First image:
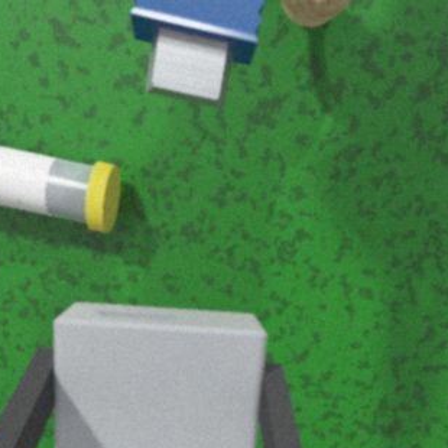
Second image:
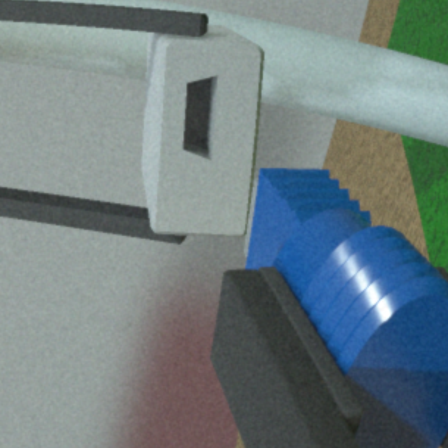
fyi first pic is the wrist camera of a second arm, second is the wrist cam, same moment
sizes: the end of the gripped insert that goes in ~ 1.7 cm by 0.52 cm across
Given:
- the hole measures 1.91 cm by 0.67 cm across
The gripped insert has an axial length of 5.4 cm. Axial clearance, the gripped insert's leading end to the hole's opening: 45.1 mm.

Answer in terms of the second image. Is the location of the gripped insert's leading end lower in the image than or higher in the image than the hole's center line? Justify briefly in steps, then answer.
Tip at (262, 215), hole at (200, 117)
Gap along the axis ≈ 45.1 mm
Pushed straight in, it lands at (225, 152)
Its miss has a component of 33.6 px down in the image
Scale that way ≈ 4.46 px/mm
Offset = 33.6 / 4.46 = 7.5 mm
Answer: Lower
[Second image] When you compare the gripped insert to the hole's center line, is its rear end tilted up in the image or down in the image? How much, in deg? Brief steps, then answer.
Tip at (262, 215)
50 mm back along its center line: (383, 394)
If it were straight, that would be at (339, 354)
The difference has a component of 43.4 px down in the image
At about 7.89 px/mm, that's 43.4 / 7.89 = 5.5 mm
Its rear end leans asin(5.5 / 50) = 6° that way, so its tip points up in the image
Answer: 6 degrees down
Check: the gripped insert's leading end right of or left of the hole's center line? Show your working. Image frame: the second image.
Tip at (262, 215), hole at (200, 117)
Gap along the axis ≈ 45.1 mm
Pushed straight in, it lands at (225, 152)
Its miss has a component of 27.9 px right
Scale that way ≈ 4.46 px/mm
Offset = 27.9 / 4.46 = 6.3 mm
Answer: Right
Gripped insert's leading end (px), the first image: (185, 96)
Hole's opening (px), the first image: (138, 315)
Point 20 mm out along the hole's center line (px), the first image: (142, 220)
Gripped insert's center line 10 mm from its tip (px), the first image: (193, 45)
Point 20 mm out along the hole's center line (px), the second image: (211, 137)
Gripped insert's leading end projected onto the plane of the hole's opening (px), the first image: (173, 313)
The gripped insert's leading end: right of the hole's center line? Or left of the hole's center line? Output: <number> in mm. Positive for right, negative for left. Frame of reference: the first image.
7.7
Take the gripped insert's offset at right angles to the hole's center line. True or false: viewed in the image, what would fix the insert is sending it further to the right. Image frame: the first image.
False
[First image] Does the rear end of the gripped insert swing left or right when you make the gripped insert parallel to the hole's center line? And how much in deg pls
7 degrees left
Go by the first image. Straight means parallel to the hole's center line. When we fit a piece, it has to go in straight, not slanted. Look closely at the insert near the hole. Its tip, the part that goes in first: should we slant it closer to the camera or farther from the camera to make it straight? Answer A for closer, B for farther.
B
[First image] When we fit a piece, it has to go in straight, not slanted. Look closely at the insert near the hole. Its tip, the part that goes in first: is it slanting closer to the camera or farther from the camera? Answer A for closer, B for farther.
A
